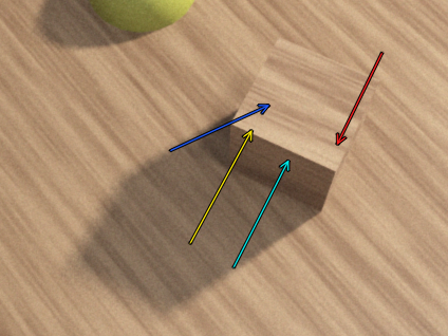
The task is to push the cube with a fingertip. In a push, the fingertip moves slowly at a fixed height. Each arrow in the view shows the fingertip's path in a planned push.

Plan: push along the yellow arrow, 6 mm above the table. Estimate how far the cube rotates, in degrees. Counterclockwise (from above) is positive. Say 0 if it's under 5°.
-26
